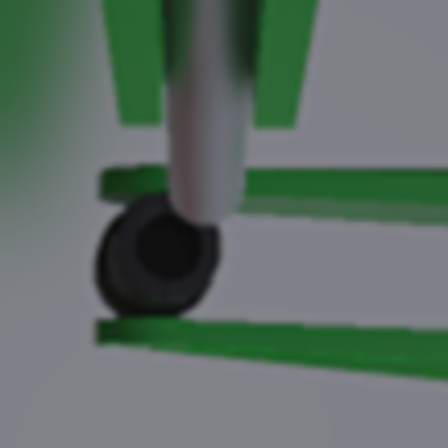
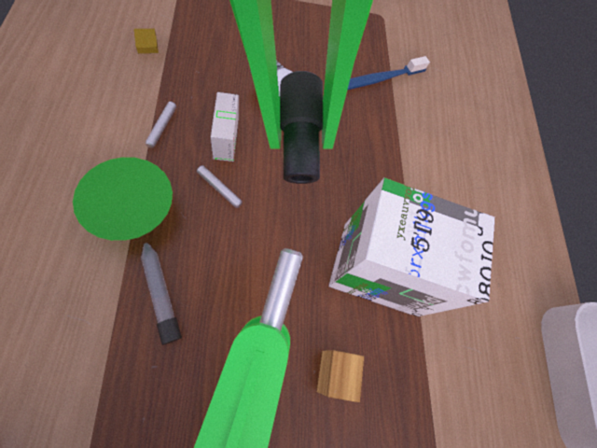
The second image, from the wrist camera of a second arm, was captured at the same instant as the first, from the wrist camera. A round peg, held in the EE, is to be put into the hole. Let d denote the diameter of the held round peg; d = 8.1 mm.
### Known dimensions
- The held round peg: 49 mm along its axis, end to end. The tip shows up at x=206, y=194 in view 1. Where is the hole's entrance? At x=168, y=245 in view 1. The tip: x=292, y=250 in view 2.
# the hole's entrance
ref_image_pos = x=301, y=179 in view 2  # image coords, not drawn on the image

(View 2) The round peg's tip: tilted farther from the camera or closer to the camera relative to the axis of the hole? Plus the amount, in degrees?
Closer, 6°

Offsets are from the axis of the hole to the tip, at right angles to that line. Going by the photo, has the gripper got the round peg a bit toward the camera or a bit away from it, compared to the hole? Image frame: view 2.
A bit toward the camera, 2 mm.

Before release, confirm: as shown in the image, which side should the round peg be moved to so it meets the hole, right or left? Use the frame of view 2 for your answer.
Right

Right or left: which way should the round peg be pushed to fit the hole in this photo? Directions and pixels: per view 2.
It should be pushed to the right.

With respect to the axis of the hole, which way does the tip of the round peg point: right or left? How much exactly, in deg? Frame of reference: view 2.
Right, 17°

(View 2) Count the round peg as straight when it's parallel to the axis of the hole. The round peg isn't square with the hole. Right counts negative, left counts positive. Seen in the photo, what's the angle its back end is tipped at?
17°
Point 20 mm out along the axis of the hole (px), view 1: x=182, y=228
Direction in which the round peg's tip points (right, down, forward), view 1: [0.01, 0.25, 0.97]
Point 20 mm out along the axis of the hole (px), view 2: x=301, y=231
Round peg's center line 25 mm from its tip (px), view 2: x=272, y=317
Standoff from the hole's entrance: 27 mm
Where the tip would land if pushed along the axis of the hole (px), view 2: x=293, y=177
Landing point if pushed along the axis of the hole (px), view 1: x=184, y=222
